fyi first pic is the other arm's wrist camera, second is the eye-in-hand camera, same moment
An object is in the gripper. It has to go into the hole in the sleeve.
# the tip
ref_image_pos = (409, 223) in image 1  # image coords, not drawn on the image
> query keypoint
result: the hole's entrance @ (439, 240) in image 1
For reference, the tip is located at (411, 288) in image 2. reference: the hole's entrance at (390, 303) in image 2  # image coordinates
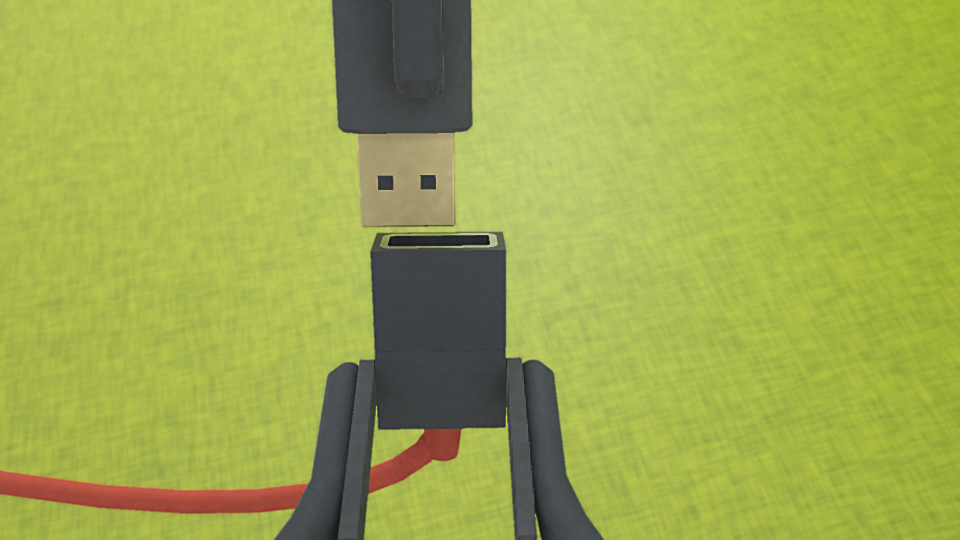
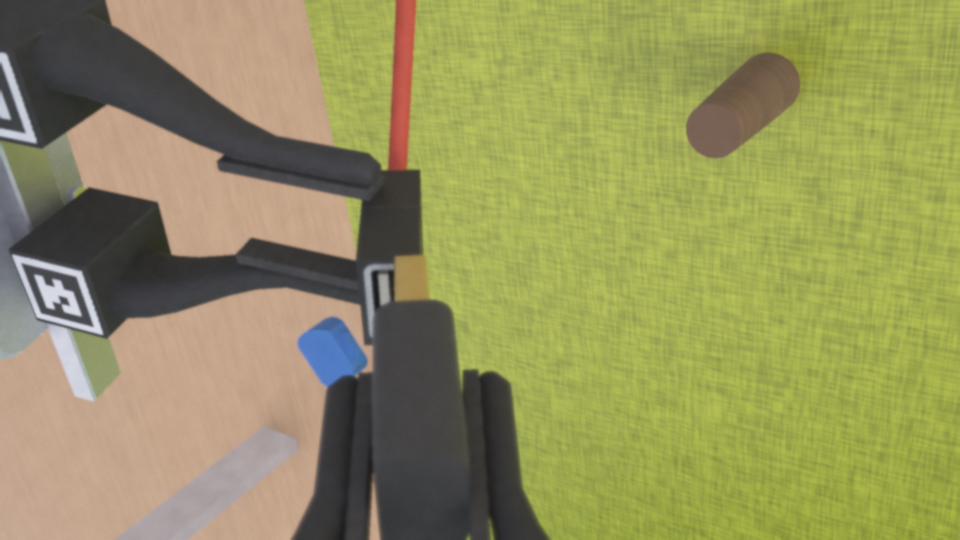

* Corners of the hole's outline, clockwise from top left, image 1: (390, 236), (488, 235), (490, 245), (387, 246)
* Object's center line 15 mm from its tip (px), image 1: (405, 105)
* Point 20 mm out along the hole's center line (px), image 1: (436, 78)
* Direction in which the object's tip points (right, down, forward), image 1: [0.01, 0.97, 0.25]
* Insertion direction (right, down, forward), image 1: [0.00, 0.96, 0.29]
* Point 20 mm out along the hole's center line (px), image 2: (386, 403)
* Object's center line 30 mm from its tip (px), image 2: (420, 451)
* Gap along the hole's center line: 1 mm
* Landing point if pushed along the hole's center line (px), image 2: (411, 282)
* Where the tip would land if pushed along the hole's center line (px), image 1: (409, 234)
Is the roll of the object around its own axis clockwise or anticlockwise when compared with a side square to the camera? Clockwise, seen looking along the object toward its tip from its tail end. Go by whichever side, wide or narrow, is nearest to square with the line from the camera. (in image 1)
Clockwise
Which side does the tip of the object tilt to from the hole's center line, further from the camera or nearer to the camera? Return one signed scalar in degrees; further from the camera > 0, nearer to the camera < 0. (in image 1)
-3
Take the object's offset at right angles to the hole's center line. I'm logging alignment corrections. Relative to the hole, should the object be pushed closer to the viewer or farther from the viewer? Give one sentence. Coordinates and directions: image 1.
It should be pushed closer to the viewer.
